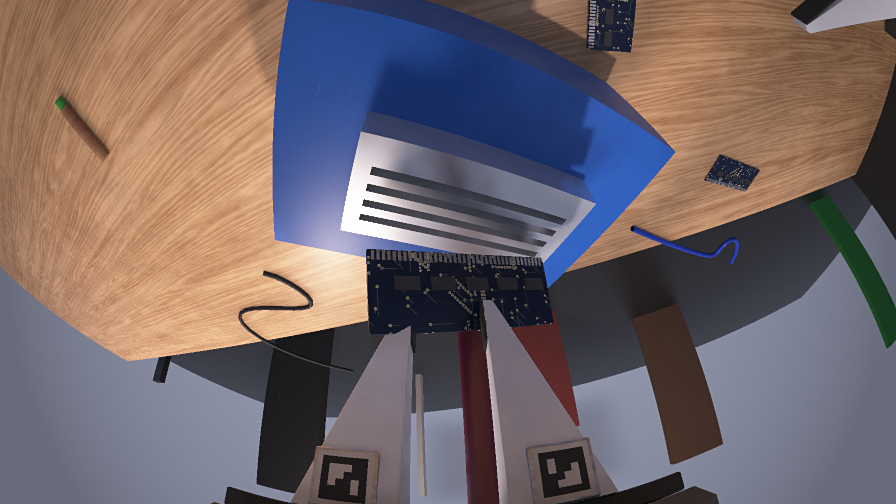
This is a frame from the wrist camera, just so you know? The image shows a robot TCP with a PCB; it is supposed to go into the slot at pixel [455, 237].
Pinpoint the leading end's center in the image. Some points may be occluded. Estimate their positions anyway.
(464, 254)
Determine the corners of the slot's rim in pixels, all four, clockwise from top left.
(360, 213), (538, 252), (533, 257), (358, 219)
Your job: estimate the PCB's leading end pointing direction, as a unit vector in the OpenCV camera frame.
[-0.10, -0.94, 0.34]
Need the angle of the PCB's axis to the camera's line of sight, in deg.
70°
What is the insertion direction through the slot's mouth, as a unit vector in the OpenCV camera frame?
[-0.06, -0.78, 0.63]
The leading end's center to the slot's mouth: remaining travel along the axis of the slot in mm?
8.7 mm
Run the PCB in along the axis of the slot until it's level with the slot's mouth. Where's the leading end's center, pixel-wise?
(462, 238)
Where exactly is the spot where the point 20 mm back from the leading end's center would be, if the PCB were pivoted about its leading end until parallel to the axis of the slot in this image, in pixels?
(469, 297)
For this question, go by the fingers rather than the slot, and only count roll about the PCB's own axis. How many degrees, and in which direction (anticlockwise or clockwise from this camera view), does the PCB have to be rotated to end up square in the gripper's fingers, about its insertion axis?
23°, anticlockwise
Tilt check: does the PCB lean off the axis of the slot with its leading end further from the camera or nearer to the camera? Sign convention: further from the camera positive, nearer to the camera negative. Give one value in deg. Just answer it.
-19
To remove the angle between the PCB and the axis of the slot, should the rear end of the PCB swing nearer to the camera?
yes
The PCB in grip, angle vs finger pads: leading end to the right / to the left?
left
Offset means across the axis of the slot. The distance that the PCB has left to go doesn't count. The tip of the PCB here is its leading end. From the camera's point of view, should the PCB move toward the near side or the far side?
Toward the near side.
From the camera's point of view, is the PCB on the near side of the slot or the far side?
The far side.
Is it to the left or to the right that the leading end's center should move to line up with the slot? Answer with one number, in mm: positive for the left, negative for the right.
+2.9
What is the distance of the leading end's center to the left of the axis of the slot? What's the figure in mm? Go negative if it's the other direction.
-2.9
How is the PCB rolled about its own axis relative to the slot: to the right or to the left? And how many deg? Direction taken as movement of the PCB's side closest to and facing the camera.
right, 1°
